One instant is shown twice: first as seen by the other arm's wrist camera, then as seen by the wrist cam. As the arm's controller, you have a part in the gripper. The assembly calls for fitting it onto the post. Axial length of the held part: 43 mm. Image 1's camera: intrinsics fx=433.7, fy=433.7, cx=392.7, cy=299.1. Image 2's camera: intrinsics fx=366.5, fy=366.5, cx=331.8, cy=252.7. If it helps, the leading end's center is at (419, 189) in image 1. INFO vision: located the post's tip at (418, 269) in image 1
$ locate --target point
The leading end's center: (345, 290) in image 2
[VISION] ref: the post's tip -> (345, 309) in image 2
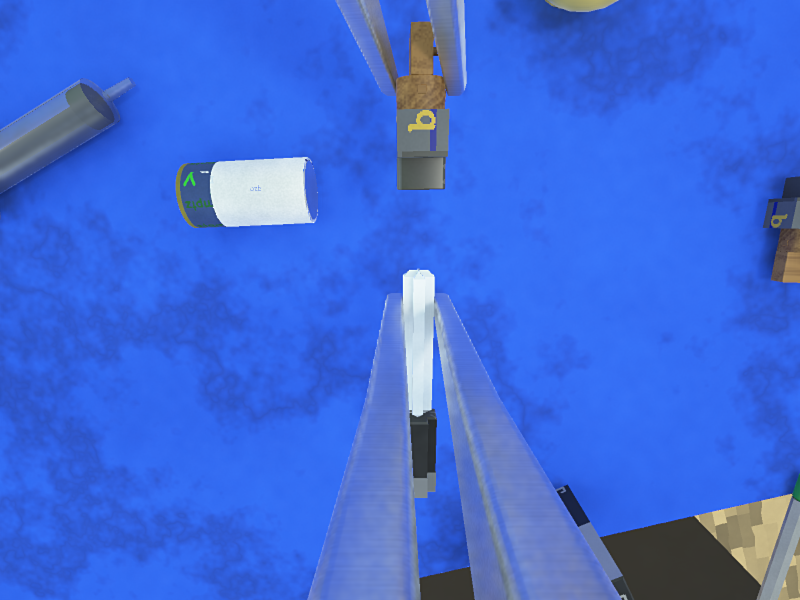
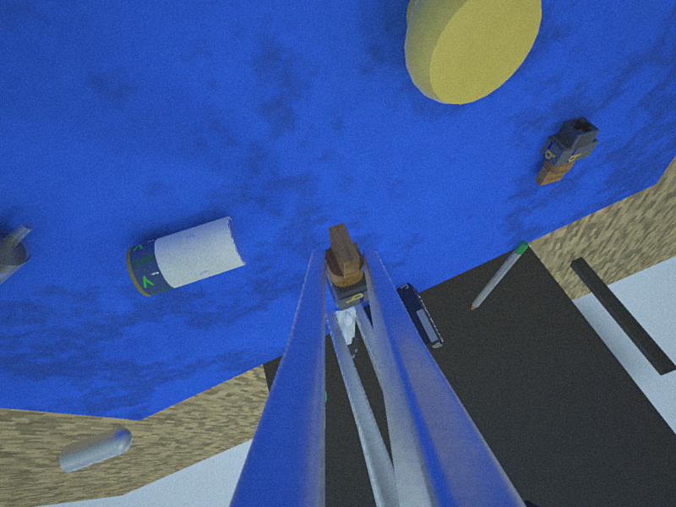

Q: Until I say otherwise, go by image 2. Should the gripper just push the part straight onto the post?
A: Yes. It's lined up and straight, so guide it straight on.
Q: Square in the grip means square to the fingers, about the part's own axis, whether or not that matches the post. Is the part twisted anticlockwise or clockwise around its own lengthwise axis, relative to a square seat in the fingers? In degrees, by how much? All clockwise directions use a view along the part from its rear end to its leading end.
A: 20° anticlockwise
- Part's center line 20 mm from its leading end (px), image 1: (420, 119)
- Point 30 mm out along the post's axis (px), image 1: (420, 172)
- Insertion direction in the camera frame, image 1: [0.00, 0.97, 0.25]
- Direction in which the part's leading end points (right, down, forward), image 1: [0.01, 0.97, 0.25]
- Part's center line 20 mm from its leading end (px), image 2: (344, 270)
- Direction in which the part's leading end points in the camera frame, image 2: [0.05, 0.49, 0.87]
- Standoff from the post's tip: 24.9 mm
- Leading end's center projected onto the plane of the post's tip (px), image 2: (345, 309)
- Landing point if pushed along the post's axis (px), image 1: (418, 270)
